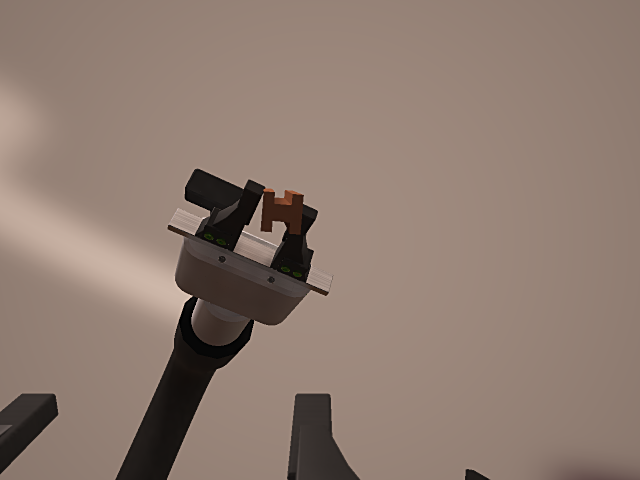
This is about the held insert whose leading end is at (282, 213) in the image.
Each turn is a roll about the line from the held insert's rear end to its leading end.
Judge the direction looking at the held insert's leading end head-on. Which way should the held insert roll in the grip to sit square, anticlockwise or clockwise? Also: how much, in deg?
clockwise, 19°
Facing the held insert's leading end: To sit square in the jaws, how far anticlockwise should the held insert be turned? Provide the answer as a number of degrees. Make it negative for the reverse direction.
-19
